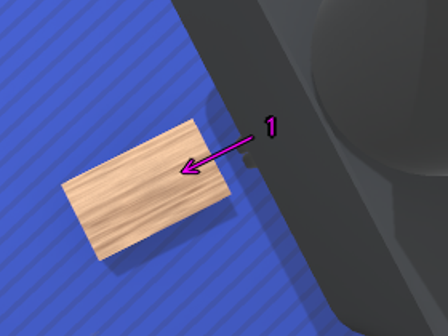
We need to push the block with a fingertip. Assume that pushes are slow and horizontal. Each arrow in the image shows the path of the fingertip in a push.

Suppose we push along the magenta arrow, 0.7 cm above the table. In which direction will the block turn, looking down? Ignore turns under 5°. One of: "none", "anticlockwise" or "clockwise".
none
